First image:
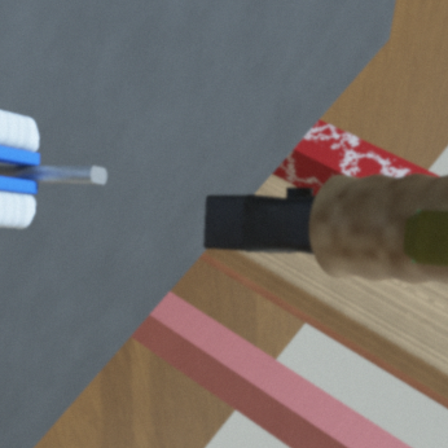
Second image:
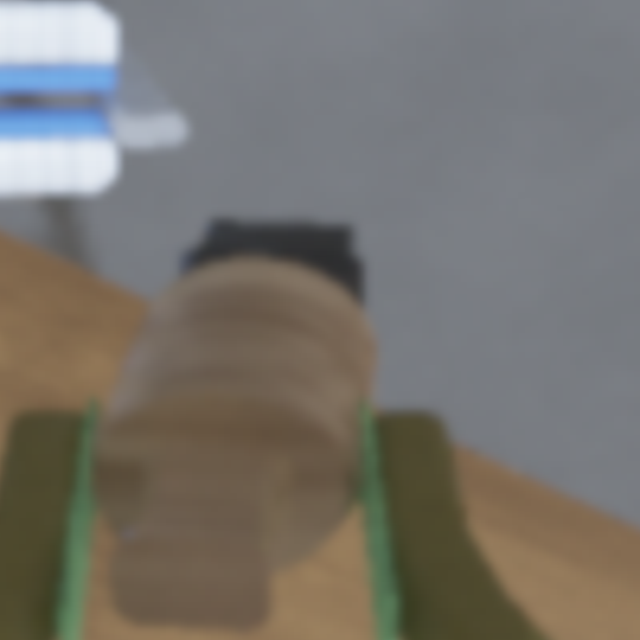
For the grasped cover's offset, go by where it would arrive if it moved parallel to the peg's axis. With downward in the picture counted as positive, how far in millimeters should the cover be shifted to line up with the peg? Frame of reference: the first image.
-8 mm
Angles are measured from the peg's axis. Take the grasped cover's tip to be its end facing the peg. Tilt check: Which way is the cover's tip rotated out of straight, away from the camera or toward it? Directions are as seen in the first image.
The tip is rotated 19° away from the camera.
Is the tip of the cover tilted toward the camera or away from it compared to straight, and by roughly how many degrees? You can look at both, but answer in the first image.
Away from the camera, 19°
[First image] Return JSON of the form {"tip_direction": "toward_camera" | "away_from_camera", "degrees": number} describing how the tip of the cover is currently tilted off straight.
{"tip_direction": "away_from_camera", "degrees": 19}
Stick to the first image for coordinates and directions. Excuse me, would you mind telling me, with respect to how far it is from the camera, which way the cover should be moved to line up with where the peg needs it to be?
Nearer the camera
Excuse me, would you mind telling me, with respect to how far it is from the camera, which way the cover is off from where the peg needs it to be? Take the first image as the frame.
Too far from the camera
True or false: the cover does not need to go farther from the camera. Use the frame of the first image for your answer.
True
